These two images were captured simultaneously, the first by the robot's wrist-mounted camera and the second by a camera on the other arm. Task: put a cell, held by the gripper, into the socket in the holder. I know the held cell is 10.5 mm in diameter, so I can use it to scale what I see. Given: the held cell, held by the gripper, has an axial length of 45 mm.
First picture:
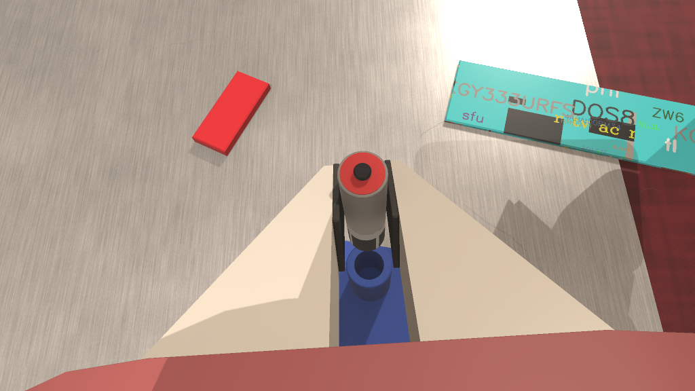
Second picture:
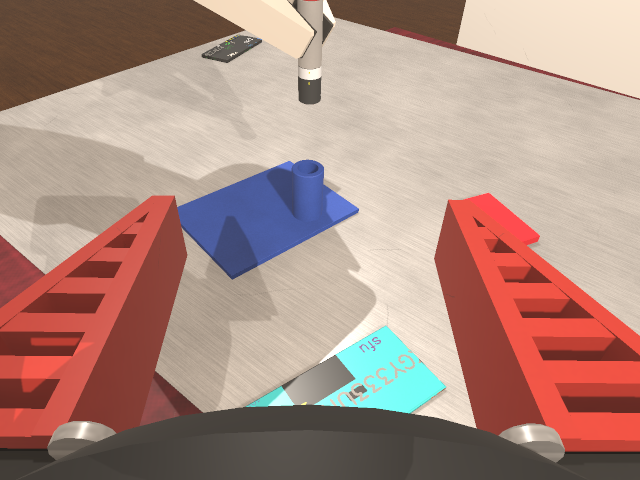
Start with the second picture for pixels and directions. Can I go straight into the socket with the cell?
Yes. It's lined up and straight, so push it straight in.

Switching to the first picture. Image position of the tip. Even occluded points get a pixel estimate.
[366, 234]

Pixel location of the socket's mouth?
[369, 264]

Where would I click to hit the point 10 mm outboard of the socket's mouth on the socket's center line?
[368, 258]

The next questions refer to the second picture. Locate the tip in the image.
[309, 100]

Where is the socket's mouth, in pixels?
[307, 167]

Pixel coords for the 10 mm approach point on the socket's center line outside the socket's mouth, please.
[308, 151]

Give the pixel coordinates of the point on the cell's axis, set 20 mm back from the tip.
[309, 57]

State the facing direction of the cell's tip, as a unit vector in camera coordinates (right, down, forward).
[-0.02, 0.75, 0.66]

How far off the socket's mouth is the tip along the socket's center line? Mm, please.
37.4 mm

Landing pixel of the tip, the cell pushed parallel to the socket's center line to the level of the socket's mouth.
[308, 168]

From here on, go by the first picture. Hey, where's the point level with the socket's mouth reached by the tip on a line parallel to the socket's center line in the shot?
[369, 264]
